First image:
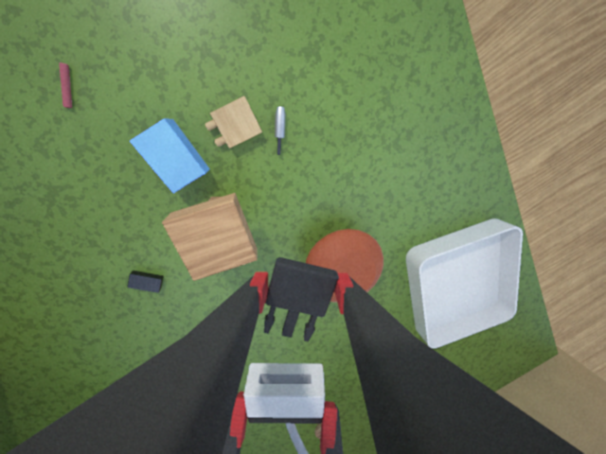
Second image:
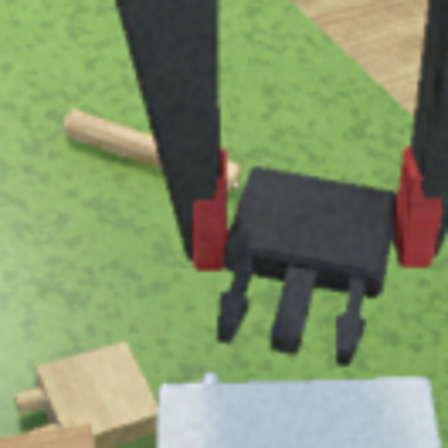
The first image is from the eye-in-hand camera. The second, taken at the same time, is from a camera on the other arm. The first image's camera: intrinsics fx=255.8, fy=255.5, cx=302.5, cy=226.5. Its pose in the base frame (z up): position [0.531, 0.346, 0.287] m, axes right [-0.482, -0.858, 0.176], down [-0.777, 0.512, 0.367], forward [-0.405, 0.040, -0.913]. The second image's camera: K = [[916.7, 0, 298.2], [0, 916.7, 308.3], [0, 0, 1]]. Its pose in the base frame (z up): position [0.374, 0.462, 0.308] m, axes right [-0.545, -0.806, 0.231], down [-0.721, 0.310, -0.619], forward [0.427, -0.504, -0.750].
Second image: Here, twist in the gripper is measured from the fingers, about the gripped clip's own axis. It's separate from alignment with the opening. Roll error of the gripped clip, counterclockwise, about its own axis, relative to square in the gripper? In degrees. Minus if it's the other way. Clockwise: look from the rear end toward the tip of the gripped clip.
+1
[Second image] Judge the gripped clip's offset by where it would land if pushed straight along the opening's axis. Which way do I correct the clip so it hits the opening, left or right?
right
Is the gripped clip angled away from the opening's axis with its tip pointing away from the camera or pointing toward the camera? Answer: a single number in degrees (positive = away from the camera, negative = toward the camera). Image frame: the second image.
-8
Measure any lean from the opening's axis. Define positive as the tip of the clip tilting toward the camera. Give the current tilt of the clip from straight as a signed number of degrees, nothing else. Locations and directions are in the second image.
8
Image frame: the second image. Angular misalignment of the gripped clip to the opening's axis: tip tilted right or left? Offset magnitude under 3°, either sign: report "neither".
left
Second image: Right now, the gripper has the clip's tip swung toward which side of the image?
Left
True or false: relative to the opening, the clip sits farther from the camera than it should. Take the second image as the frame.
True
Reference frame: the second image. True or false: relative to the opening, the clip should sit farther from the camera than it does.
False
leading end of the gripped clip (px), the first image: (286, 334)
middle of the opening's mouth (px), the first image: (285, 378)
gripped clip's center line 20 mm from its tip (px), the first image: (296, 303)
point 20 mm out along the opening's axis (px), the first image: (284, 352)
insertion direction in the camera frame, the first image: [-0.01, 0.89, 0.46]
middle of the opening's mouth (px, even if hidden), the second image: (292, 407)
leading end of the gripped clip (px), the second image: (283, 346)
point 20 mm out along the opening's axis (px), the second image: (285, 297)
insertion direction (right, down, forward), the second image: [0.06, 0.84, -0.54]
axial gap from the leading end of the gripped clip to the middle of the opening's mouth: 0.018 m
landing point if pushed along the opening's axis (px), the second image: (289, 442)
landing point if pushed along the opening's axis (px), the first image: (287, 356)
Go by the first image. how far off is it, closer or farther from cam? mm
farther, 12 mm
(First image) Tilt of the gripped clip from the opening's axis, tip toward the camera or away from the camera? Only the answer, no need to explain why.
toward
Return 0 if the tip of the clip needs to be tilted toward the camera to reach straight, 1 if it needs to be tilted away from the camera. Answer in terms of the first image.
1
